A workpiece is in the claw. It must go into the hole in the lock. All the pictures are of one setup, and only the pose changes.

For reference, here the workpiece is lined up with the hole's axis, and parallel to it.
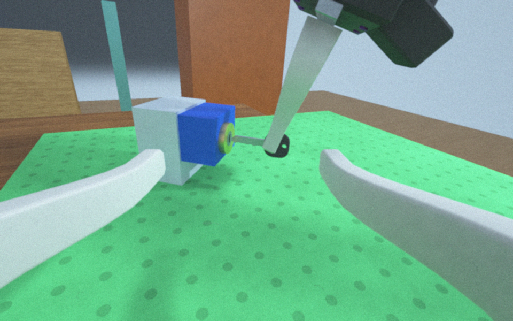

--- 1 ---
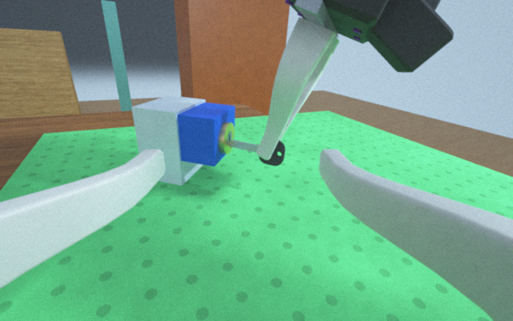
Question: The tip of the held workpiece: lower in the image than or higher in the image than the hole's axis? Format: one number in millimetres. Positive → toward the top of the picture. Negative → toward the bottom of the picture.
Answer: -4
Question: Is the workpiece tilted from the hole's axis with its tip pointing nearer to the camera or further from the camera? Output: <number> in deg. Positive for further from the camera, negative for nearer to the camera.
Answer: 7

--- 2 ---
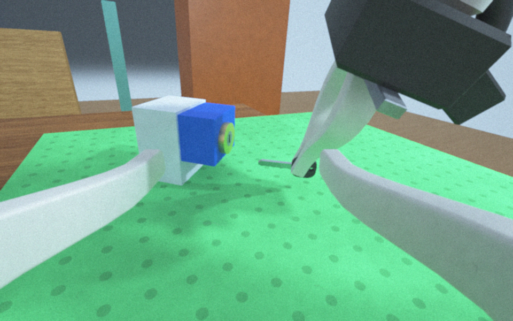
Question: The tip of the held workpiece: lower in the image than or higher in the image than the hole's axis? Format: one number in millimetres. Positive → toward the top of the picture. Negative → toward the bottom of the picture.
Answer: -17
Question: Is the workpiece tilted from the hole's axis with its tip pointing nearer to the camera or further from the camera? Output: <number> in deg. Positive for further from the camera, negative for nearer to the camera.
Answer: -5
